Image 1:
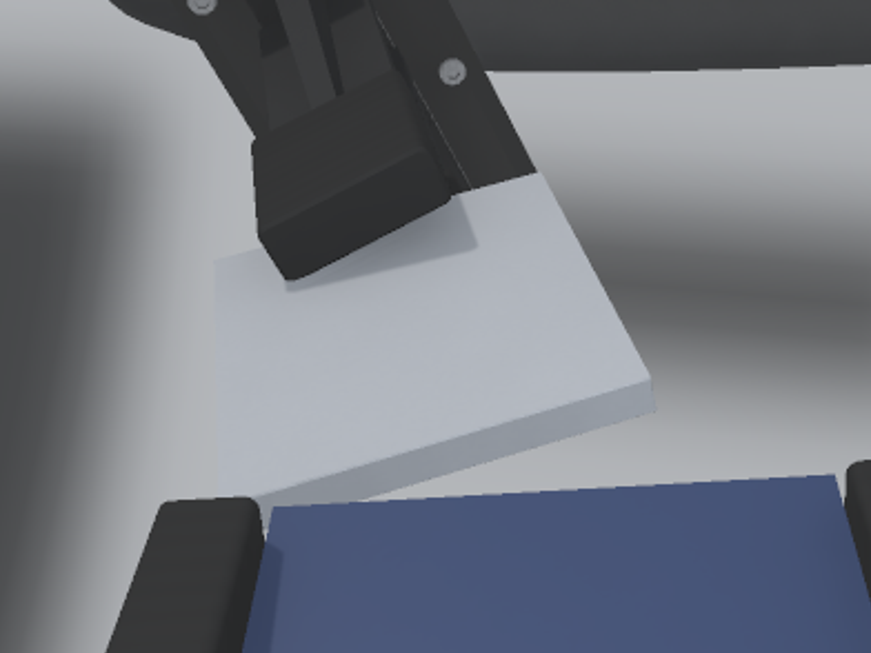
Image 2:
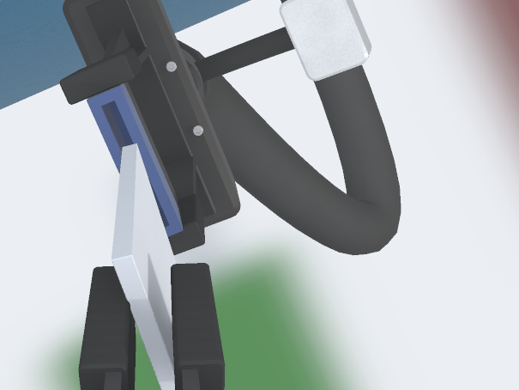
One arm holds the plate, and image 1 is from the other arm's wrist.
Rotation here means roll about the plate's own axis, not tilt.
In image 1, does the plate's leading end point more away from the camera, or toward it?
toward
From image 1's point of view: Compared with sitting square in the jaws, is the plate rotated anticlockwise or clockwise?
clockwise
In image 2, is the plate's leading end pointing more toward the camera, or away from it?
away
